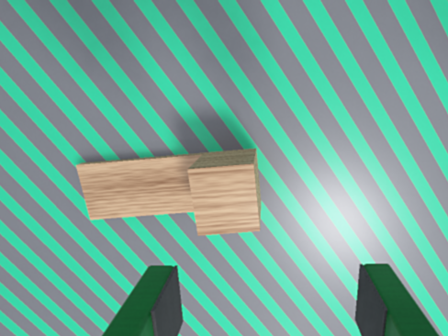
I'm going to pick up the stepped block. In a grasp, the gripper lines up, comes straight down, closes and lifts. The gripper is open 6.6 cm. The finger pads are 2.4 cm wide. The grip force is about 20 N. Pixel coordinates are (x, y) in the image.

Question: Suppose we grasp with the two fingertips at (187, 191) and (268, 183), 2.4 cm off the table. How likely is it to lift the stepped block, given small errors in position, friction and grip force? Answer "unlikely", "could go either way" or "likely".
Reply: likely
